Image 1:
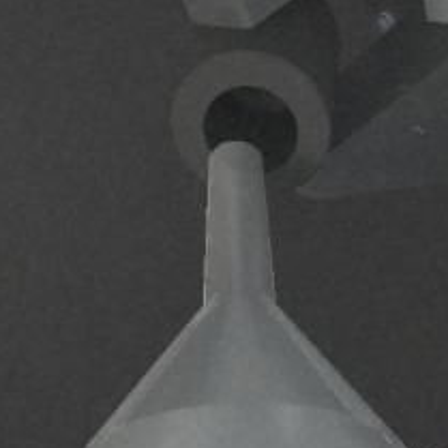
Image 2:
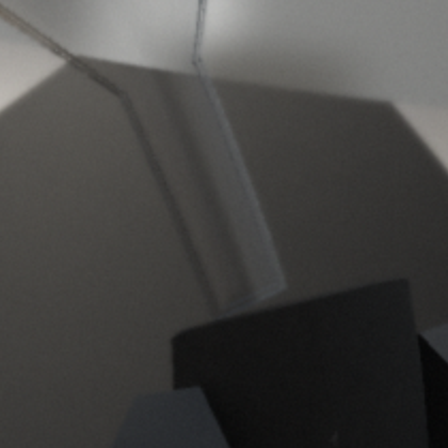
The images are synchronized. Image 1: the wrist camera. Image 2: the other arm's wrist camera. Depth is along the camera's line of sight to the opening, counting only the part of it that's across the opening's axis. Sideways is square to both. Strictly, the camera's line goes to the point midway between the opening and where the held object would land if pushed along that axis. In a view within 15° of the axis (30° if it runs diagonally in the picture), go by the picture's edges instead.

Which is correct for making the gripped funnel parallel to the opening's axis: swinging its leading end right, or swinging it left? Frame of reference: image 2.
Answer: left

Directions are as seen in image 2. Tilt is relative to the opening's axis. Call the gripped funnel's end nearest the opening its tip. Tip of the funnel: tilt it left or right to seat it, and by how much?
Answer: Left by 13°

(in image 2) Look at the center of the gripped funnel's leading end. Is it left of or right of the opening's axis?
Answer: left

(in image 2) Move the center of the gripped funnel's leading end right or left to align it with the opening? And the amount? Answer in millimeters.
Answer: right, 4 mm

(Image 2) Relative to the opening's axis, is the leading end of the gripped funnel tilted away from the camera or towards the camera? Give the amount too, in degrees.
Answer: away, 10°

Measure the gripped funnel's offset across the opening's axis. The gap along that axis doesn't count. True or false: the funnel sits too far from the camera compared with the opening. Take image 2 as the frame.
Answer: True

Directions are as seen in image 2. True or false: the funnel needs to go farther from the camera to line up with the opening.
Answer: False

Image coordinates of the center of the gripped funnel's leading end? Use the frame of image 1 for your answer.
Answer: (235, 161)

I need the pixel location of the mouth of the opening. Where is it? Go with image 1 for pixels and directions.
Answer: (250, 132)

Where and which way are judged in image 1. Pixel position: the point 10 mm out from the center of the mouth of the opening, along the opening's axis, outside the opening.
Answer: (242, 168)

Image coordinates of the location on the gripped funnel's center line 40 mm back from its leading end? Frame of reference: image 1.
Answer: (241, 381)

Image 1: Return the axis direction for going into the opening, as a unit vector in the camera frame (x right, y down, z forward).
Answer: [0.11, -0.77, 0.63]

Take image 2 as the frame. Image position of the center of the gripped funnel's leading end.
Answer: (249, 303)

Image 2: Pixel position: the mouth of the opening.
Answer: (290, 311)

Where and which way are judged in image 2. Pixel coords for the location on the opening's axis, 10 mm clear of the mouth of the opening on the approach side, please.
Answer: (278, 222)

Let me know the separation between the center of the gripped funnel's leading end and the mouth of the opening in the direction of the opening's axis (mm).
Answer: 2 mm

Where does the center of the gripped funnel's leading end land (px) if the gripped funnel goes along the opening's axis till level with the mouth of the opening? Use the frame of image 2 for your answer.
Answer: (251, 322)

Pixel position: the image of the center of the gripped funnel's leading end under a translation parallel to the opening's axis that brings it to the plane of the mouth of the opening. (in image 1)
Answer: (237, 154)

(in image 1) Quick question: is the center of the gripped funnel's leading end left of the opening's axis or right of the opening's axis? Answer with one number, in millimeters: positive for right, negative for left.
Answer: -1

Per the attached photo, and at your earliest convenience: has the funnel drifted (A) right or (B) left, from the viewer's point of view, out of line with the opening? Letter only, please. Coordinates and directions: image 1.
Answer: B
